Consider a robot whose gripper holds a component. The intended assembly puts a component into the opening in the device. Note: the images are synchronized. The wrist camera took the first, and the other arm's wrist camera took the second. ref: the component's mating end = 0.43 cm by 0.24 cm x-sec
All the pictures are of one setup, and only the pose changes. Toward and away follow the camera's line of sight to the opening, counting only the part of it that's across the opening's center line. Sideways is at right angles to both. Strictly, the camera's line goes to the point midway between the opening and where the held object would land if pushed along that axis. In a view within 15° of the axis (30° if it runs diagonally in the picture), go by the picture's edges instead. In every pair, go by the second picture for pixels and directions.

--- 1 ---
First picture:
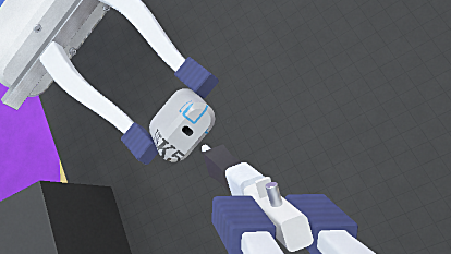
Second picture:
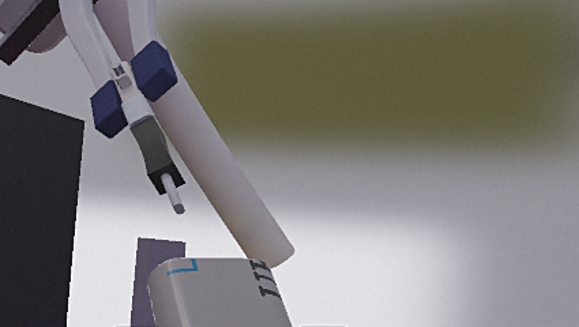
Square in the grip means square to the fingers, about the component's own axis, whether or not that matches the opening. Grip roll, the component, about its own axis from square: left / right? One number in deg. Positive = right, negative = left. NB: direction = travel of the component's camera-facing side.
19
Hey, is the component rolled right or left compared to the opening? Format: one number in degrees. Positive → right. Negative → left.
-32
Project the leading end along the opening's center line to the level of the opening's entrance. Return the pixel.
(197, 275)

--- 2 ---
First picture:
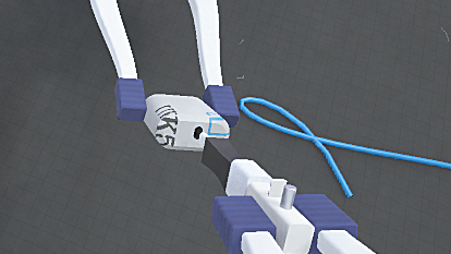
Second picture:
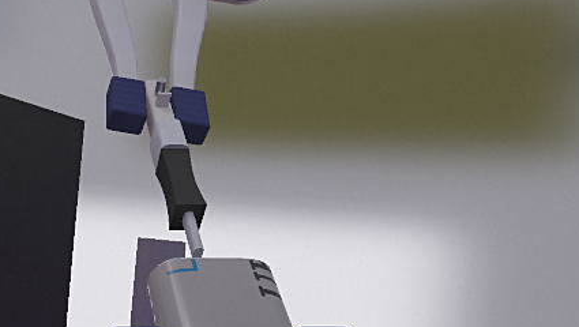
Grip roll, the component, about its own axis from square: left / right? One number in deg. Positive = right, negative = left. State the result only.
-7
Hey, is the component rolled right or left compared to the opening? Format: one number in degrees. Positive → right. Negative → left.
0
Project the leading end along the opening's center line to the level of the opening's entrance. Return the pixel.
(202, 270)

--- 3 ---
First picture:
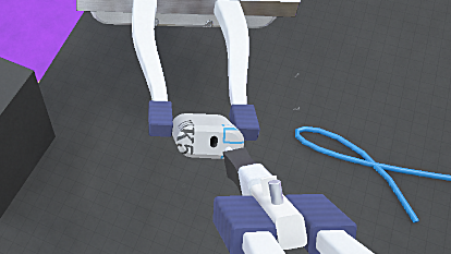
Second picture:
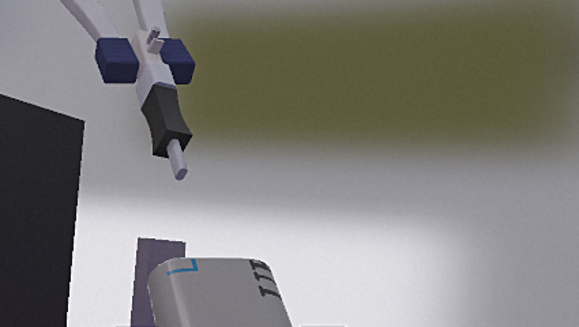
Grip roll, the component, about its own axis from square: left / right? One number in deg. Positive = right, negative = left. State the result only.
12
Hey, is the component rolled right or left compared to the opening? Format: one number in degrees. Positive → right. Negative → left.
15
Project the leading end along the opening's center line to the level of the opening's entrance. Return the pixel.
(206, 260)
